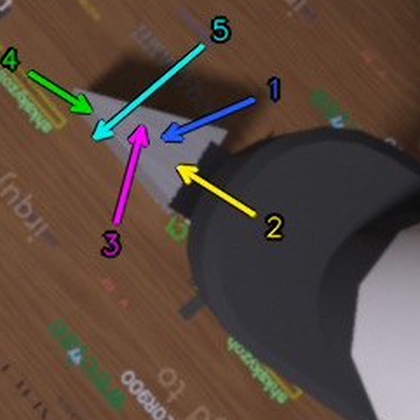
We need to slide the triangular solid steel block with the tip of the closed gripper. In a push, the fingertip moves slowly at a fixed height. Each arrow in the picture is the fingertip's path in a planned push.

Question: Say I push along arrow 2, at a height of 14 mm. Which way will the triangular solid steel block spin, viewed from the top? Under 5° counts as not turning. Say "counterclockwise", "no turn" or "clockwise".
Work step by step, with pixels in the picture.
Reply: The push goes from (253, 214) to (179, 167).
In the picture, it goes mostly left.
The center of mass is at (154, 147).
The push's line passes through the center of mass.
Pushing left, through the center of mass, slides it with almost no turn.
Answer: no turn
